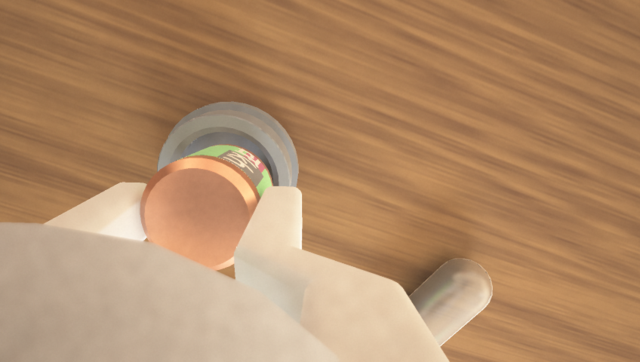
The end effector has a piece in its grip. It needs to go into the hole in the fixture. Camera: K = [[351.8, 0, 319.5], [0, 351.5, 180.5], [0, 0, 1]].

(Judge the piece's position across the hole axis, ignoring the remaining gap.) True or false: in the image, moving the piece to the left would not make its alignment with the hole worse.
True
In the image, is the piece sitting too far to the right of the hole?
Yes
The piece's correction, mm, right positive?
-2 mm
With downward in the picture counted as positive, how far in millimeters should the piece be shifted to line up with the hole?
-1 mm
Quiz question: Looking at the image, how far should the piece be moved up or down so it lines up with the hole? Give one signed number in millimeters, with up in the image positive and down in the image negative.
+1 mm
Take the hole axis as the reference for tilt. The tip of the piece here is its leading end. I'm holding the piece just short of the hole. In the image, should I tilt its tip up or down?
Up
